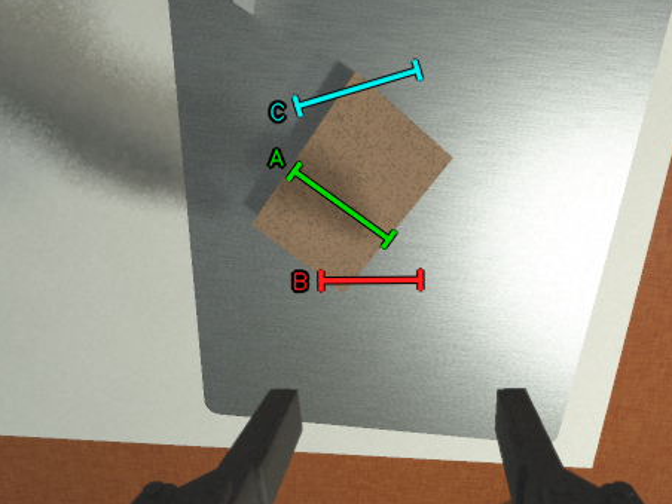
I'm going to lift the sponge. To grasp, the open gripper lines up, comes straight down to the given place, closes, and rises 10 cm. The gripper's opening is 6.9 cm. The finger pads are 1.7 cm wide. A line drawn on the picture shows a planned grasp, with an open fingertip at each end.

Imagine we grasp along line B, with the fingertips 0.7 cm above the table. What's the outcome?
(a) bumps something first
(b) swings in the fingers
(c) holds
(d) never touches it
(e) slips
e
